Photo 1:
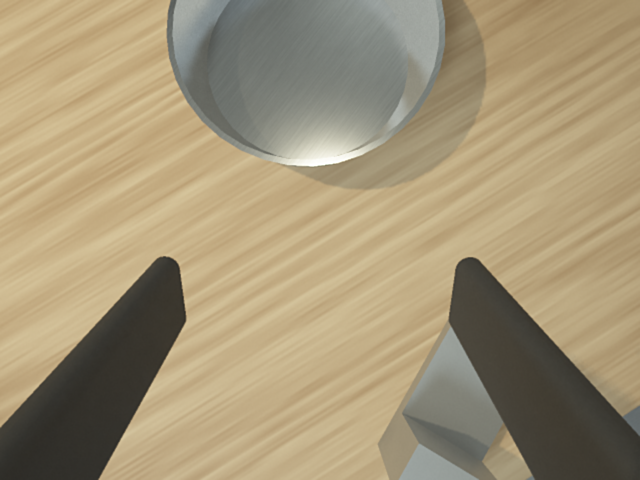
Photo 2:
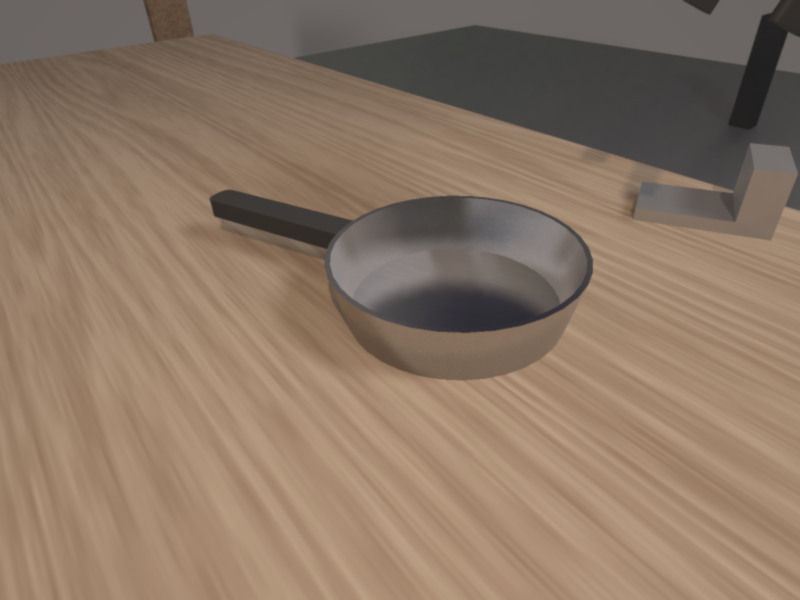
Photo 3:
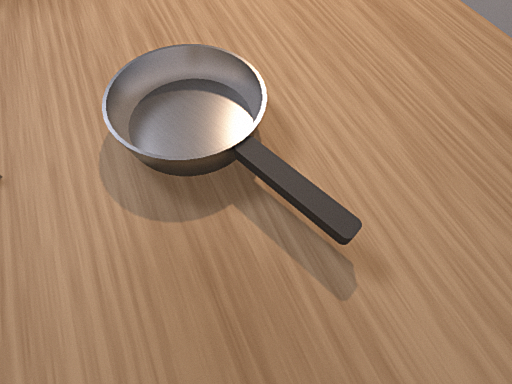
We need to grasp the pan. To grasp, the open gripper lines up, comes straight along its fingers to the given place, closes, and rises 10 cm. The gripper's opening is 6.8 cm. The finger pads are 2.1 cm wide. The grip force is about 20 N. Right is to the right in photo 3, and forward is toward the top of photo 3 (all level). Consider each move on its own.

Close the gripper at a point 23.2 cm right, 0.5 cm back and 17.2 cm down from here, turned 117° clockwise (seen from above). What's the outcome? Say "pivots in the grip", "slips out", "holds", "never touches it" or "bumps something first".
bumps something first

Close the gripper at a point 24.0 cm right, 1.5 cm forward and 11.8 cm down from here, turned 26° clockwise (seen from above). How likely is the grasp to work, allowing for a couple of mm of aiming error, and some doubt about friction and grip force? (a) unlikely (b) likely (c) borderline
a
